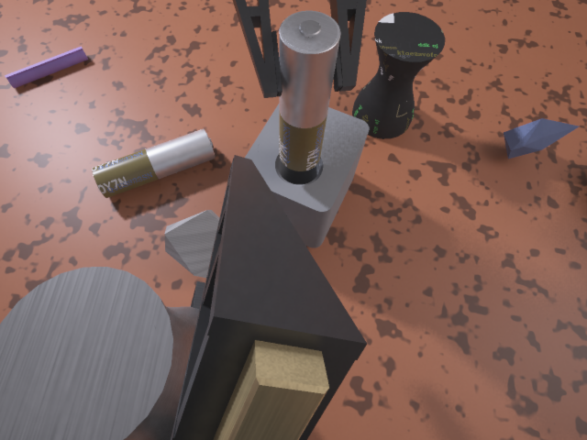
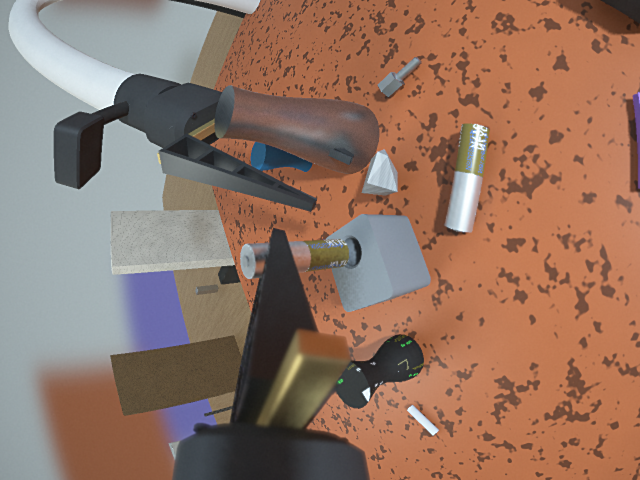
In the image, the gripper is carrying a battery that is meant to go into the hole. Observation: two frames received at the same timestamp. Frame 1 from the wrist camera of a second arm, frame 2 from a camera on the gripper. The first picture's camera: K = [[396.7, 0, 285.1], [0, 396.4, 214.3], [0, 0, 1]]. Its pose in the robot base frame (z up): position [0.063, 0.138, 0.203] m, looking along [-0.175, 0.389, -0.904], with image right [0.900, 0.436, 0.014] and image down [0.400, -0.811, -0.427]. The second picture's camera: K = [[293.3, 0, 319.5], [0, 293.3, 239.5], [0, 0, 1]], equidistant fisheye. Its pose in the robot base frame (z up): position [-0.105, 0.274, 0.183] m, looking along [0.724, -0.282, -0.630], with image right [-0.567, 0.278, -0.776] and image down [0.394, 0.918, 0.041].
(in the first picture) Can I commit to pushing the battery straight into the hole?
Yes. It's lined up and straight, so push it straight in.
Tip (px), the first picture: [300, 154]
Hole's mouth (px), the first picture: [299, 165]
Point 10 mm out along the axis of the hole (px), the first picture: [300, 152]
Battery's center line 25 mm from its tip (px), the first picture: [302, 117]
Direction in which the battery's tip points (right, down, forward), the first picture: [-0.01, 0.43, 0.90]
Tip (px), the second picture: [339, 253]
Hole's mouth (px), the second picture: [349, 252]
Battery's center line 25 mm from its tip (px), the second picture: [308, 256]
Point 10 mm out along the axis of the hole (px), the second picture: [338, 253]
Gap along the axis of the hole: 8.9 mm
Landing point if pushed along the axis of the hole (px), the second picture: [349, 252]
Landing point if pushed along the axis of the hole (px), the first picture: [299, 165]
